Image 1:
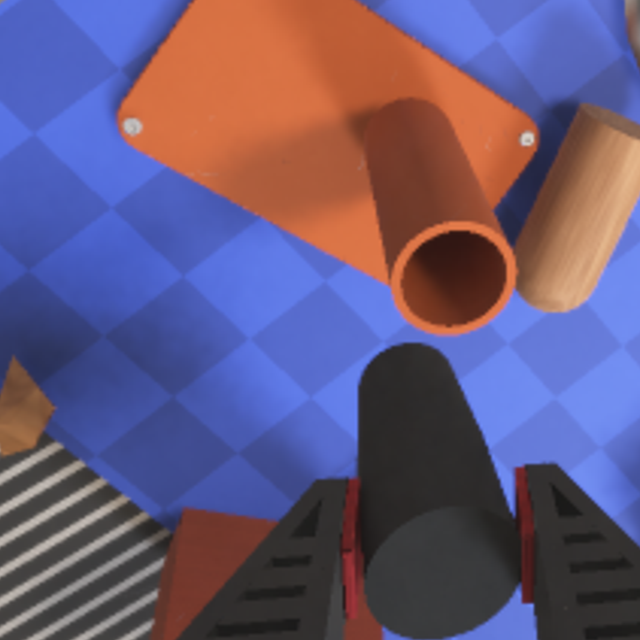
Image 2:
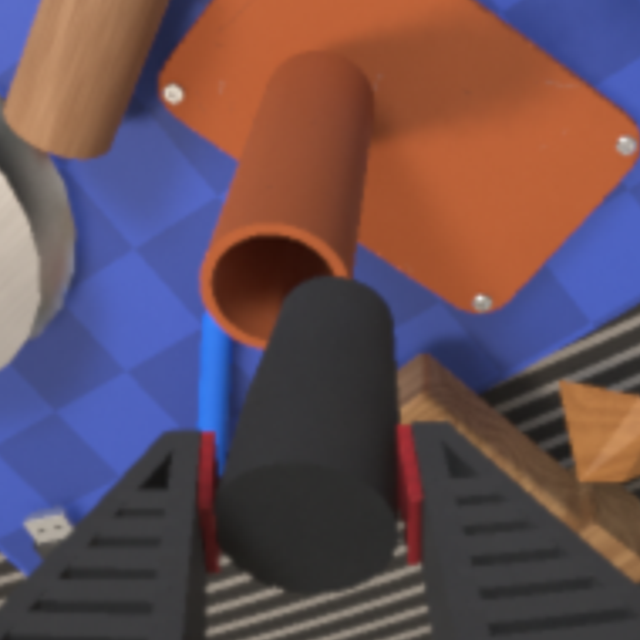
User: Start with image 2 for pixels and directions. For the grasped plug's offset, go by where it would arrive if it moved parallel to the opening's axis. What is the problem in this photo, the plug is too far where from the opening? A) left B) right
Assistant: B

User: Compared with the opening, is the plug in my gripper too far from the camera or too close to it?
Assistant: It's too close to the camera.

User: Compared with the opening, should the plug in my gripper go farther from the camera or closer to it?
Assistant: It should go farther from the camera.
